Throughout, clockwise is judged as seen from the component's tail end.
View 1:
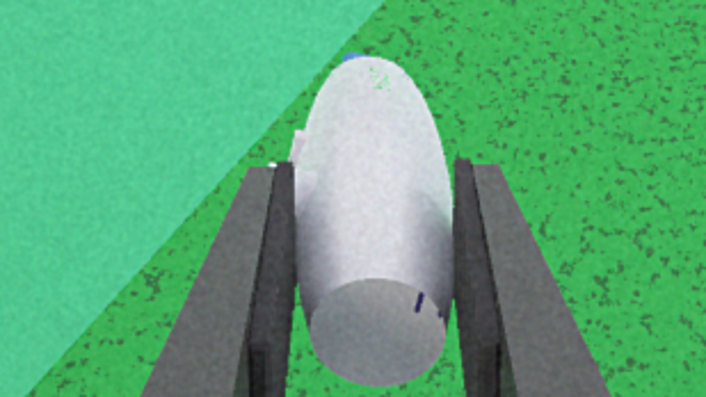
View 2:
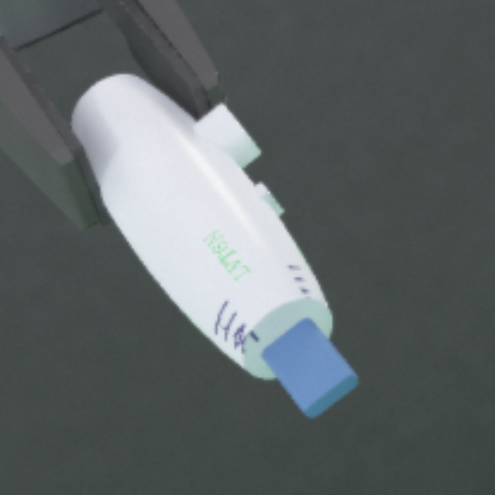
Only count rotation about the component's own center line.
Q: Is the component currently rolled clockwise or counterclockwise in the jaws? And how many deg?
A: Clockwise, 14°
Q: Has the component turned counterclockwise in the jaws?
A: No
